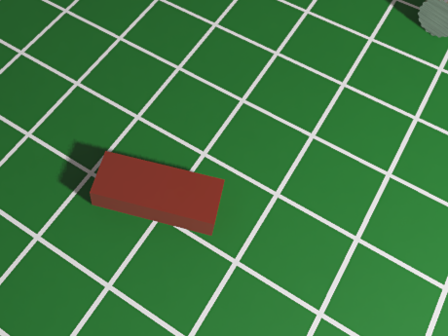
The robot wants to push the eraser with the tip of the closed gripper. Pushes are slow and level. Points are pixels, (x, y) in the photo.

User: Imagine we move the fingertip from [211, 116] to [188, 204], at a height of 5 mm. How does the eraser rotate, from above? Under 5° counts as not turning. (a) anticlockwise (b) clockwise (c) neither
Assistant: b
